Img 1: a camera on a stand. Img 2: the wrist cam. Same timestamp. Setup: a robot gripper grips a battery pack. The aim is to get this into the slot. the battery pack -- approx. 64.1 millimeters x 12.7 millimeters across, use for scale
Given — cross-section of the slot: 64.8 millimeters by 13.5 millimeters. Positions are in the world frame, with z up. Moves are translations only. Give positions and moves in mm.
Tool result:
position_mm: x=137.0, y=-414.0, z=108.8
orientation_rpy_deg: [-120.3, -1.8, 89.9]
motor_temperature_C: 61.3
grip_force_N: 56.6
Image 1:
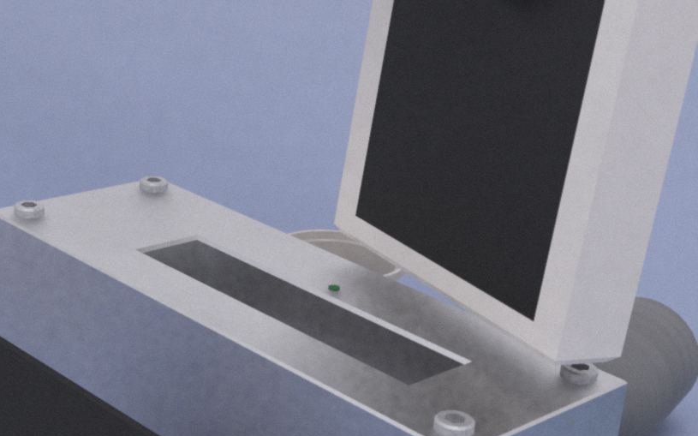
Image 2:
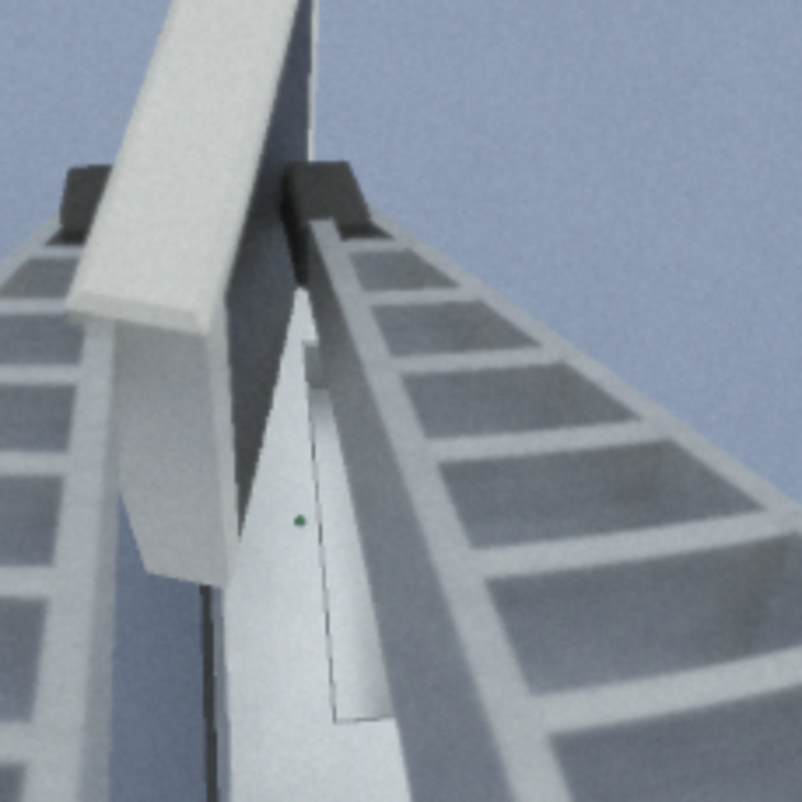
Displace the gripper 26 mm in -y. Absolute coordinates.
x=137.0, y=-440.0, z=108.8
